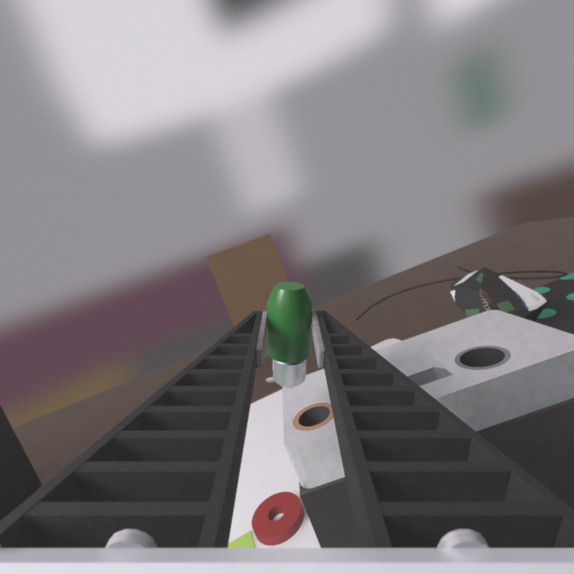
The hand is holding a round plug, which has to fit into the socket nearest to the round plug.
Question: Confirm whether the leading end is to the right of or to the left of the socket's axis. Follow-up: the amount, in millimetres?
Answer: 5 mm left
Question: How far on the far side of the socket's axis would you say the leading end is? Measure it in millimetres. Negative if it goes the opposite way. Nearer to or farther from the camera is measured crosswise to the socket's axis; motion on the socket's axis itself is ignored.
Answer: 1
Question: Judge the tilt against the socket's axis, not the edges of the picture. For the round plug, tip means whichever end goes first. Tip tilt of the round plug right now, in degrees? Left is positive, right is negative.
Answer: +18°
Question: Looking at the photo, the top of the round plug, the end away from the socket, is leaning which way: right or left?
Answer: right
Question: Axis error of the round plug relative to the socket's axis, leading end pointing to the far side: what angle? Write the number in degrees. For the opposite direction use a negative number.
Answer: 11
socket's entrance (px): (314, 415)
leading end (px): (289, 381)
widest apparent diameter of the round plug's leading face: 23 px
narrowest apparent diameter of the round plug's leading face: 13 px
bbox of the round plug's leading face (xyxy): [278, 375, 300, 387]
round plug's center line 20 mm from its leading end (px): (289, 339)
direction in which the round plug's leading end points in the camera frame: [0.00, 0.96, 0.29]
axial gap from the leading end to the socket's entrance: 19 mm
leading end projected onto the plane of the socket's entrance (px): (303, 419)
